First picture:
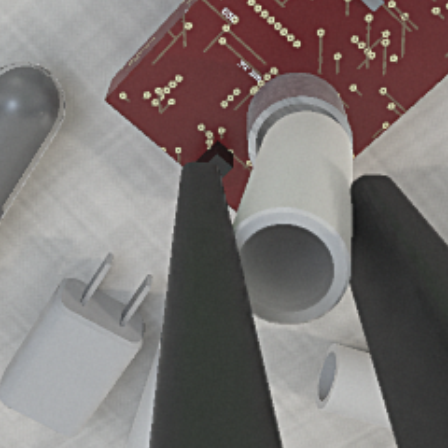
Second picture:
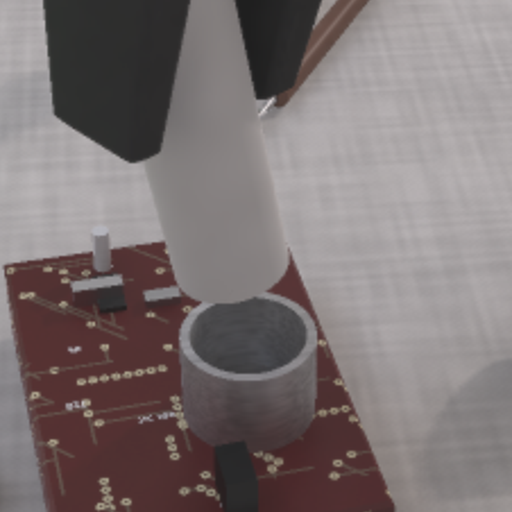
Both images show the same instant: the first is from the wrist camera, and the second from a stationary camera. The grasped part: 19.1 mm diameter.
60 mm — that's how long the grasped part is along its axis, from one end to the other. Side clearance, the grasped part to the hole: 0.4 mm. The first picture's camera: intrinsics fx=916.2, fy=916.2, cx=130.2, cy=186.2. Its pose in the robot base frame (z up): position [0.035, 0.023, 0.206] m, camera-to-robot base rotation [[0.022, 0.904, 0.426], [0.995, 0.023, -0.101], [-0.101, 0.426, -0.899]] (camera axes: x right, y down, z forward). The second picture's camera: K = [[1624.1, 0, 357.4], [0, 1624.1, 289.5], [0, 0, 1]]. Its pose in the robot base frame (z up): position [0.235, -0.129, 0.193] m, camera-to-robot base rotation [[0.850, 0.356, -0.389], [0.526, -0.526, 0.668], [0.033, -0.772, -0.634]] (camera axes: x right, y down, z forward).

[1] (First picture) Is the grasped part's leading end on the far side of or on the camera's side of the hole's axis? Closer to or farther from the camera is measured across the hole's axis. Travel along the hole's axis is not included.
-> Camera's side

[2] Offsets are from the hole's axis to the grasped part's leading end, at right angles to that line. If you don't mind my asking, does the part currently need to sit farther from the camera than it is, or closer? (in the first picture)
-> farther

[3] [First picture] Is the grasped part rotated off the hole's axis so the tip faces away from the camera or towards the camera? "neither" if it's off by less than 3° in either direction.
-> Away

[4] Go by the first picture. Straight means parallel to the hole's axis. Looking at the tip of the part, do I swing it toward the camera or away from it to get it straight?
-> Toward

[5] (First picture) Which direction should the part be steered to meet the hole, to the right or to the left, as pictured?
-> It should be steered to the left.
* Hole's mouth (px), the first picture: (299, 145)
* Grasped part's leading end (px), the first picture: (306, 155)
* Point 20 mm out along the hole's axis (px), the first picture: (306, 182)
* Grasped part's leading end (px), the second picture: (232, 264)
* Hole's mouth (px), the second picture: (248, 334)
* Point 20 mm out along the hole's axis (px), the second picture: (247, 240)
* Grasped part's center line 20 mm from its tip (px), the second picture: (208, 168)
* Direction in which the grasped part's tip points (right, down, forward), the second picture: [0.13, 0.74, 0.66]
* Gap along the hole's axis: 13.5 mm
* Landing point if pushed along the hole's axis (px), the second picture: (233, 326)
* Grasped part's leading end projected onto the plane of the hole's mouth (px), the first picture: (301, 131)
